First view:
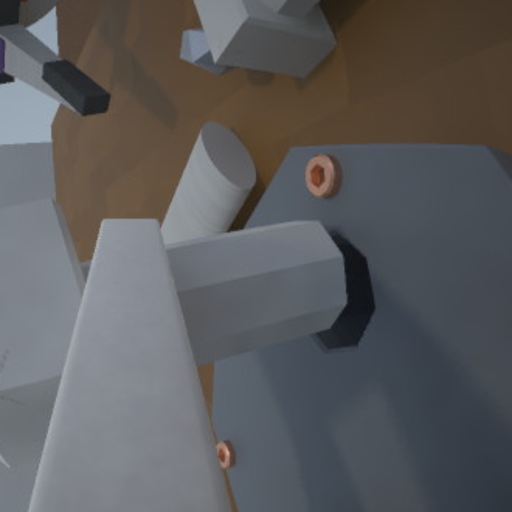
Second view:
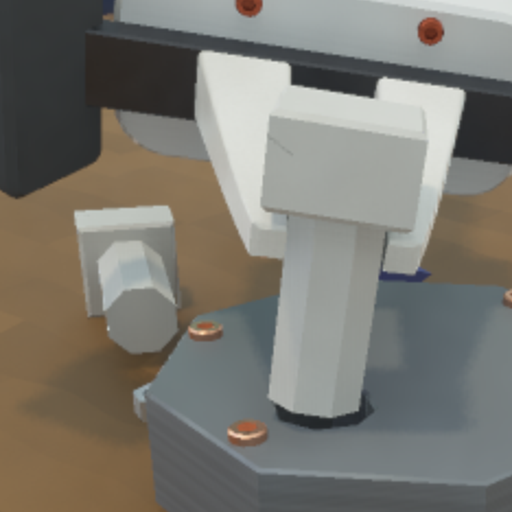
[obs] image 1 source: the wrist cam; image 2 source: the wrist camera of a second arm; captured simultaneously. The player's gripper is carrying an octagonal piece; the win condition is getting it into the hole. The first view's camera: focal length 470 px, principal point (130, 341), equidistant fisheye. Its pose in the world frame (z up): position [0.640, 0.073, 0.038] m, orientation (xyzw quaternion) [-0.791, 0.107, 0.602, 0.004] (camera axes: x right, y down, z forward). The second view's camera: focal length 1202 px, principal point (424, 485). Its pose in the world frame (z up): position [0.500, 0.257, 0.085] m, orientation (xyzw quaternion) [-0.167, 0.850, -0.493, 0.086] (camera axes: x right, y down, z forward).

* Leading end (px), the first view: (312, 273)
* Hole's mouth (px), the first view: (330, 293)
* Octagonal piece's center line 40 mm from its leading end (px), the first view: (41, 337)
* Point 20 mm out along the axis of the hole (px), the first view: (215, 304)
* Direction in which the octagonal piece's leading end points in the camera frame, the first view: [0.95, -0.24, 0.18]
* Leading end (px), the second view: (314, 397)
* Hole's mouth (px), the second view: (324, 405)
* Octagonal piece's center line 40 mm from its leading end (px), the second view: (344, 168)
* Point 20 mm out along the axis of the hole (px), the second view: (321, 299)
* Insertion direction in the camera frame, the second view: [-0.02, 0.87, 0.50]
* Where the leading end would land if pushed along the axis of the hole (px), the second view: (315, 412)
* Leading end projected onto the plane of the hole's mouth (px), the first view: (327, 272)
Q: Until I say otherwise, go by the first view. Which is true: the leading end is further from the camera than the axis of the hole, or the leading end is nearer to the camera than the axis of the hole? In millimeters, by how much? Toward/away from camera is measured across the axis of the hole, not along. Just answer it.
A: 0 mm
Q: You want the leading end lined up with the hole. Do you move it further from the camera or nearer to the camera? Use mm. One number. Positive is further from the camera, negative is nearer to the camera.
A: 0
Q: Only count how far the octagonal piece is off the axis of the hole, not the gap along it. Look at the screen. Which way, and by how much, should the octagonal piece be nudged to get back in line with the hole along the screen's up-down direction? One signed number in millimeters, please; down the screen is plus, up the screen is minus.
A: +3 mm
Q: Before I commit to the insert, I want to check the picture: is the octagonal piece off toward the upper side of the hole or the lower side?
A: It's off toward the upper side in the picture.
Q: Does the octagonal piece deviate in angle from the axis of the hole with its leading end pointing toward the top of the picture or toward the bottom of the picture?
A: Up
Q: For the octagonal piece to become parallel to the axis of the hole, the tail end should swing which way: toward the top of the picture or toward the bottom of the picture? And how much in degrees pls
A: Up, 7 deg
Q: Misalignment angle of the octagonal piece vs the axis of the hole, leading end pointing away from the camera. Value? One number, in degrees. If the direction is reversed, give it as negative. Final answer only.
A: -5
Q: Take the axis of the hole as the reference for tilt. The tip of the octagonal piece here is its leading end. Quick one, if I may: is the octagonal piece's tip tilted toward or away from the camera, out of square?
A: Toward
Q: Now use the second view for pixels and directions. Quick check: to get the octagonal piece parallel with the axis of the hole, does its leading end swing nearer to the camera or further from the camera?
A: Further
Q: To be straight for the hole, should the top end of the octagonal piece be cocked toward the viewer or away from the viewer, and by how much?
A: Toward the viewer, 2°
